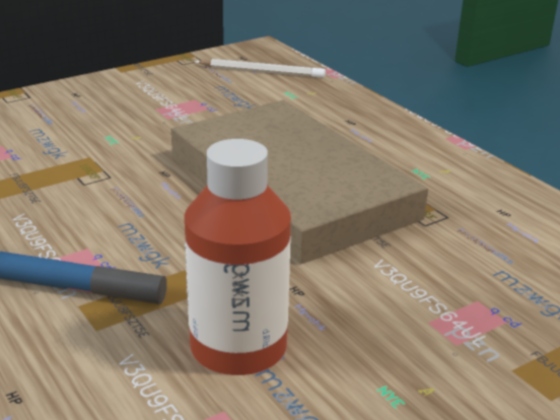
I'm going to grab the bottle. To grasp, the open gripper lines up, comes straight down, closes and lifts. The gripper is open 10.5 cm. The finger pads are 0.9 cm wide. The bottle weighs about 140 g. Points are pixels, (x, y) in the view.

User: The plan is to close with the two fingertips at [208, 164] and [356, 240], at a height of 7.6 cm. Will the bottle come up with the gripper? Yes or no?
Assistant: No
